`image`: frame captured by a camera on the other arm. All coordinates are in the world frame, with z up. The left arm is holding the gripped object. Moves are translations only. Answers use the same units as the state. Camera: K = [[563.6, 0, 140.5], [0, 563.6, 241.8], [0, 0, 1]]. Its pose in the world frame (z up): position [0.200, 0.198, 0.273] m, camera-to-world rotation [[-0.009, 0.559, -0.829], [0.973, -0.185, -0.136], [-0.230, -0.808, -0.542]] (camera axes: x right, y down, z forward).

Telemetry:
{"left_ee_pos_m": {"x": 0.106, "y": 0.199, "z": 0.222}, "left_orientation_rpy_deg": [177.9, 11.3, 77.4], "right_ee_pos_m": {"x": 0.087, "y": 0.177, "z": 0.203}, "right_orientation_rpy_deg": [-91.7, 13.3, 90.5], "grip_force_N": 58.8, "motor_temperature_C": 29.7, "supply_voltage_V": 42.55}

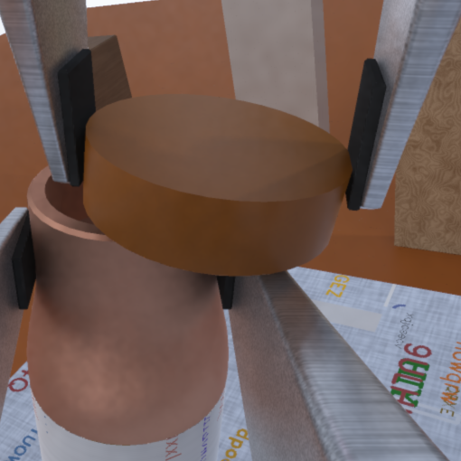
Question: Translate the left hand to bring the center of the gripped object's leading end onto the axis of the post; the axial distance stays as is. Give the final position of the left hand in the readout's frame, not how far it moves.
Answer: {"x": 0.094, "y": 0.184, "z": 0.226}
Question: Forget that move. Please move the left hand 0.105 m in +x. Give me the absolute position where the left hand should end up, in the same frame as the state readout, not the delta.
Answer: {"x": 0.211, "y": 0.199, "z": 0.222}
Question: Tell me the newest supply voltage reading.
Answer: 42.55 V
